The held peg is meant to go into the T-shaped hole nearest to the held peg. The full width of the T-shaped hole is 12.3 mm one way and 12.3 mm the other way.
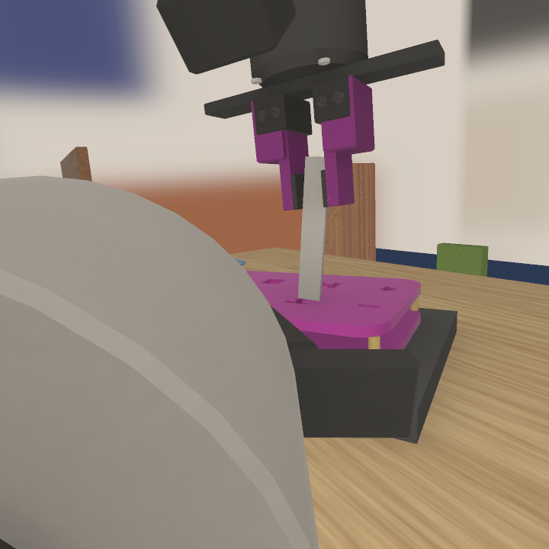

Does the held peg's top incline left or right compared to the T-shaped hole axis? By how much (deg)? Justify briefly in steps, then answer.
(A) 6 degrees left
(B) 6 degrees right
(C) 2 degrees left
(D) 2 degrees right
Tip at [311, 296]
50 mm back along its center line: [316, 206]
If it were straight, that would be at [307, 205]
The difference has a component of 9.1 px right
At about 1.9 px/mm, that's 9.1 / 1.9 = 4.8 mm
Its top leans asin(4.8 / 50) = 6° that way, so its tip points left
=> B
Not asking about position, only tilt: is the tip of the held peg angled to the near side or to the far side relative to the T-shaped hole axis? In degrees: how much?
5 degrees to the far side
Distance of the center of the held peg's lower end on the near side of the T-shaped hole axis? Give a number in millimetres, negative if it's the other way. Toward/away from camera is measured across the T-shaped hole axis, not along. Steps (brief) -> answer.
Tip at [311, 296], T-shaped hole at [300, 300]
Gap along the axis ≈ 1.2 mm
Pushed straight in, it lands at [311, 298]
Its miss has a component of 1.4 px to the far side
Scale that way ≈ 0.47 px/mm
Offset = 1.4 / 0.47 = 3.0 mm
=> -3.0
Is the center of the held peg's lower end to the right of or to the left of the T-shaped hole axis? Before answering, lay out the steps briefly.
Tip at [311, 296], T-shaped hole at [300, 300]
Gap along the axis ≈ 1.2 mm
Pushed straight in, it lands at [311, 298]
Its miss has a component of 11.4 px right
Scale that way ≈ 1.8 px/mm
Offset = 11.4 / 1.8 = 6.3 mm
=> Right
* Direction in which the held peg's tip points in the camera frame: [-0.03, 0.95, 0.30]
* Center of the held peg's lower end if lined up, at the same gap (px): [299, 297]
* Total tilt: 8 degrees
